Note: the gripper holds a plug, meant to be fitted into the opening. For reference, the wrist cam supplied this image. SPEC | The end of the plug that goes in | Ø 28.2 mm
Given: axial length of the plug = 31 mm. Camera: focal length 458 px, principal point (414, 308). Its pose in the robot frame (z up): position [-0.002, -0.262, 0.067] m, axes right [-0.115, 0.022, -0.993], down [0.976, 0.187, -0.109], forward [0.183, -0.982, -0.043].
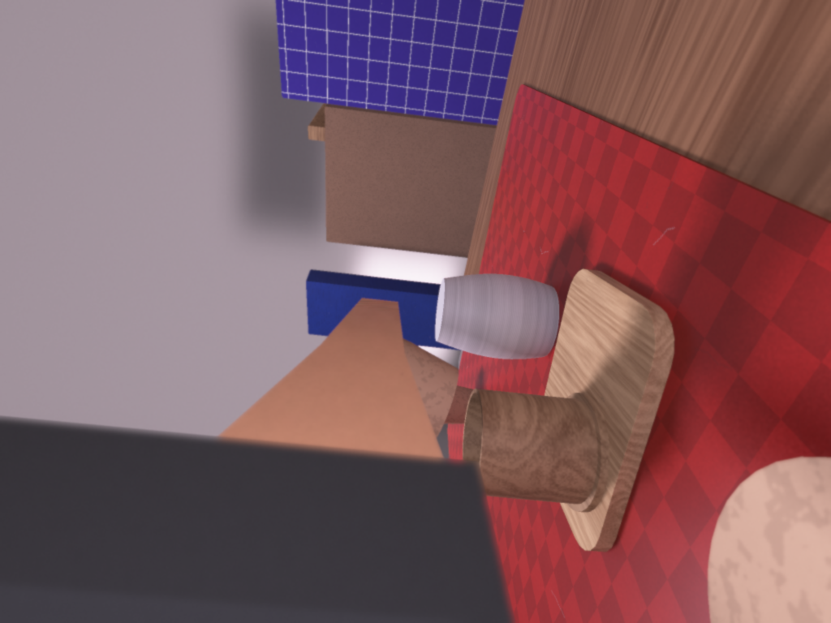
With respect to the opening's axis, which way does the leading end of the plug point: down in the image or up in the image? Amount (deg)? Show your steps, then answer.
Leading end at (442, 406)
10 mm back along its center line: (410, 394)
If it were straight, that would be at (408, 403)
The difference has a component of 9.2 px up in the image
At about 3.5 px/mm, that's 9.2 / 3.5 = 2.6 mm
Its rear end leans asin(2.6 / 10) = 15° that way, so its leading end points down in the image
Answer: Down, 15 degrees
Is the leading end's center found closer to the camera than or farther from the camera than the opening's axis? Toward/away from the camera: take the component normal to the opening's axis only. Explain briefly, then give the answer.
Leading end at (442, 406), opening at (471, 439)
Gap along the axis ≈ 10.7 mm
Pushed straight in, it lands at (478, 410)
Its miss has a component of 4.7 px closer to the camera
Scale that way ≈ 0.66 px/mm
Offset = 4.7 / 0.66 = 7.1 mm
Answer: Closer
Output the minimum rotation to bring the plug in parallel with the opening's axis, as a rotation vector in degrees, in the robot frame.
[-3, 15, 0]
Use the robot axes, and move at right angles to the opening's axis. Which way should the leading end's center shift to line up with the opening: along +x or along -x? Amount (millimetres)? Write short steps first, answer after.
Move down in the image ≈ 8.7 mm, along [0.91, 0.41, 0.00]
Move farther from the camera ≈ 7.1 mm, along [0.41, -0.91, 0.00]
x: 8.7 × 0.91 + 7.1 × 0.41 = 10.8 mm
Answer: +x, 10.8 mm
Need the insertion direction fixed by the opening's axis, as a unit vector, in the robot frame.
[0.00, 0.00, -1.00]
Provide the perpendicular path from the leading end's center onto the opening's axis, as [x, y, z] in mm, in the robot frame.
[10.8, -2.9, 0.0]
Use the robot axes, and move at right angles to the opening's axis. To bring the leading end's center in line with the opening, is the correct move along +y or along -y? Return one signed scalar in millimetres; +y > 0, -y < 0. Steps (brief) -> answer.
Move down in the image ≈ 8.7 mm, along [0.91, 0.41, 0.00]
Move farther from the camera ≈ 7.1 mm, along [0.41, -0.91, 0.00]
y: 8.7 × 0.41 + 7.1 × -0.91 = -2.9 mm
Answer: -2.9
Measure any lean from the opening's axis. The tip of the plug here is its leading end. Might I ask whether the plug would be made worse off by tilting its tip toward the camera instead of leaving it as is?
No
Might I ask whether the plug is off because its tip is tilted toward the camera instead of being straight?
No
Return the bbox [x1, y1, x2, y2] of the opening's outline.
[463, 392, 481, 489]
